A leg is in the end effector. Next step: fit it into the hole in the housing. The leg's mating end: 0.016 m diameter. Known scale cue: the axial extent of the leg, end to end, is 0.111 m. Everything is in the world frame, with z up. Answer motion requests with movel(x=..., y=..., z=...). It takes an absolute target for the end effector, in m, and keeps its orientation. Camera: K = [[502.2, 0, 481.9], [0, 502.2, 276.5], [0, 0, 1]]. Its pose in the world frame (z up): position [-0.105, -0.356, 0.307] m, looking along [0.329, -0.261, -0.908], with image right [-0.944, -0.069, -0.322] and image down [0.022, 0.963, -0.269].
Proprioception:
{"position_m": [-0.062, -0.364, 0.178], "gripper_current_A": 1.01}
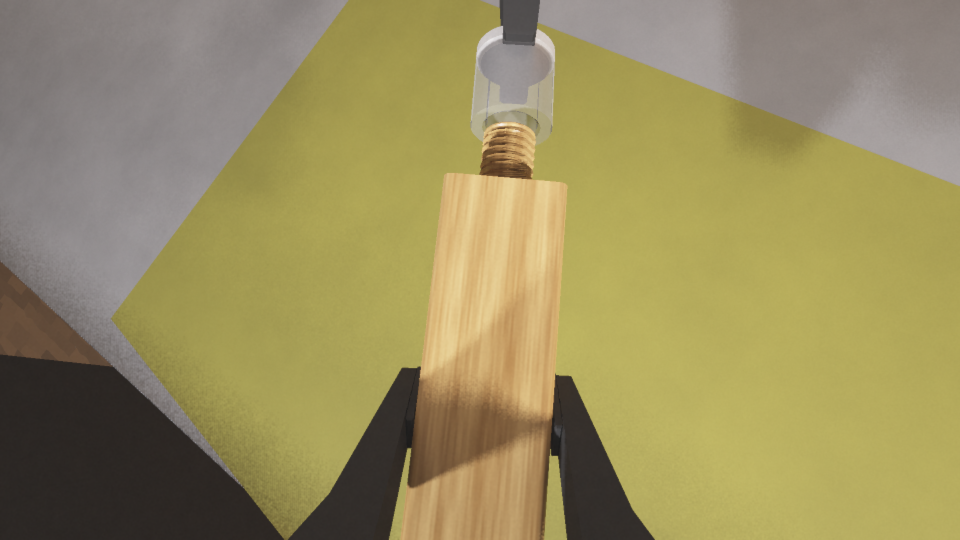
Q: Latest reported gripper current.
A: 1.01 A

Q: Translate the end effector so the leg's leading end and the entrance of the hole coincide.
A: movel(x=-0.060, y=-0.371, z=0.171)
